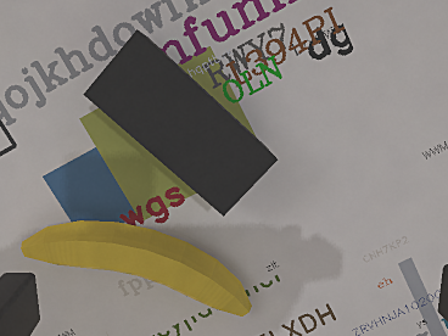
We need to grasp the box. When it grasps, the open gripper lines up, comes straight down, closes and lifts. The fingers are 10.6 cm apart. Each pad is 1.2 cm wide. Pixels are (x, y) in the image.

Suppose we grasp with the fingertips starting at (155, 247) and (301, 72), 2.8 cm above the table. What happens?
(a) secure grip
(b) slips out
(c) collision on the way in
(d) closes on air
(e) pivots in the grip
a
